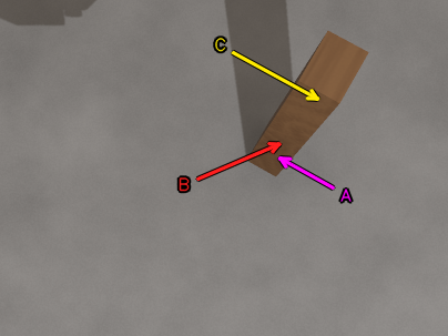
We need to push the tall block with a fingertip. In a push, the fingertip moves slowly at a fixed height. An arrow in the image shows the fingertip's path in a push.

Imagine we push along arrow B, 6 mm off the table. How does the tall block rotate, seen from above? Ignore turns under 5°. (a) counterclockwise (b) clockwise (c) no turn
c

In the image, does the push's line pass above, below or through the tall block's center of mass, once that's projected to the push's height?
Through it

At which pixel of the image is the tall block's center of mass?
(298, 114)

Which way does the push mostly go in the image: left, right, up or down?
right

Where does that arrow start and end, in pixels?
From (198, 178) to (279, 144)
